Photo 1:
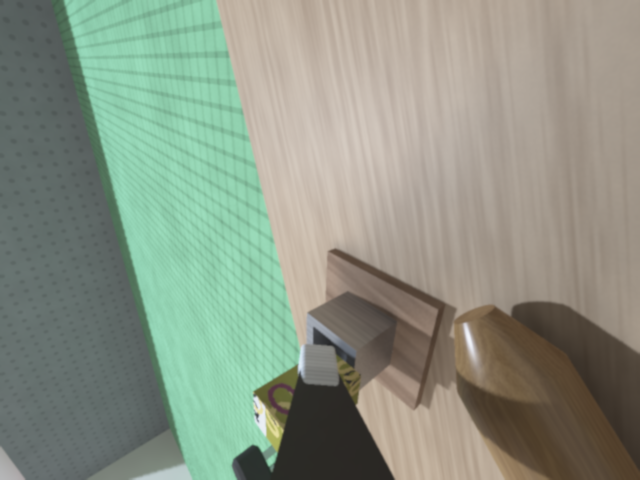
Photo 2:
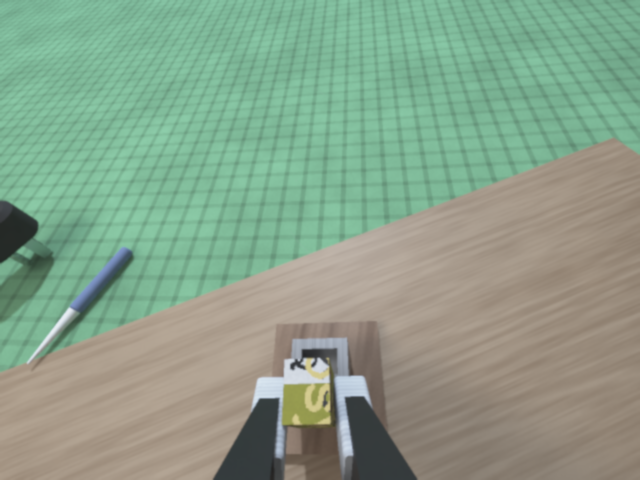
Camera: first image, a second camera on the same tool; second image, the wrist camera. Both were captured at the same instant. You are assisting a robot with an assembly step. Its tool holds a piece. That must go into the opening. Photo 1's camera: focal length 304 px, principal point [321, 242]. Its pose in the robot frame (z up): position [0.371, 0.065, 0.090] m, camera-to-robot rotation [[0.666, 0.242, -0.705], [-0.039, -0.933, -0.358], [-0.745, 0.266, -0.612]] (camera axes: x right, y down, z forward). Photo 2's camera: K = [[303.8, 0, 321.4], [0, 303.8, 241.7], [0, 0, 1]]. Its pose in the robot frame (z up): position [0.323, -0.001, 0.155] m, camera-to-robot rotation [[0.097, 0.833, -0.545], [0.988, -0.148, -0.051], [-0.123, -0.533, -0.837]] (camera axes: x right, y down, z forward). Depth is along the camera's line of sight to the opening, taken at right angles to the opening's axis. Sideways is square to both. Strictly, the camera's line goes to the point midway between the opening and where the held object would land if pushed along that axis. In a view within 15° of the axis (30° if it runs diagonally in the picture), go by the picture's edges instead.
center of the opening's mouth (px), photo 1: [328, 353]
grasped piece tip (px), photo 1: [341, 374]
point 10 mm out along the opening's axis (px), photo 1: [308, 366]
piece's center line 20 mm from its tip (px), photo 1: [296, 406]
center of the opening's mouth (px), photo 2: [319, 372]
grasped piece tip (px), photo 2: [317, 400]
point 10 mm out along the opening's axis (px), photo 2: [315, 367]
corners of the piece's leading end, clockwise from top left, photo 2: [299, 376], [334, 375], [336, 427], [298, 428]
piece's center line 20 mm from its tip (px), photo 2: [310, 394]
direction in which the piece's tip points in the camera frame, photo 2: [0.09, 0.54, 0.84]
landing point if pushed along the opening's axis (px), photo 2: [318, 401]
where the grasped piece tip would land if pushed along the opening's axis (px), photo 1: [347, 370]
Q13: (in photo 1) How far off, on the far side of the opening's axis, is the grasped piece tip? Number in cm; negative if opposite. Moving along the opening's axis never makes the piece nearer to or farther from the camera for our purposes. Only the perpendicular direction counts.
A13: -0.52
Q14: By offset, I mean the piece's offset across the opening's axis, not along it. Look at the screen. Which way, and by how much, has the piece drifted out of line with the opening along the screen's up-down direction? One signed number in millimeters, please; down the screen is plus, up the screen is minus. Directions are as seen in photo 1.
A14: +8.6 mm
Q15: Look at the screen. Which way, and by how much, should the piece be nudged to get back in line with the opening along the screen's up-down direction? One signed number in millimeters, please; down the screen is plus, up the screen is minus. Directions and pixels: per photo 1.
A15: -8.6 mm
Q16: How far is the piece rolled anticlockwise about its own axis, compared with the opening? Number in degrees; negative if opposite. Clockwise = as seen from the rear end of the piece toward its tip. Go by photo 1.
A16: 1
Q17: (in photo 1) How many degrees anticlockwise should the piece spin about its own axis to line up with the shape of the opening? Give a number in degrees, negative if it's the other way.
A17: -1
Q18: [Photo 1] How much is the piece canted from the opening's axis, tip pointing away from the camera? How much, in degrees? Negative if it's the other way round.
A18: 1
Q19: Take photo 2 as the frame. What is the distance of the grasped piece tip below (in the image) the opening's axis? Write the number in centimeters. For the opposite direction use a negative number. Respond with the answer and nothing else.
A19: 1.01
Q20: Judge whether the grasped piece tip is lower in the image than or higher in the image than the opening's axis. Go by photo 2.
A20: lower
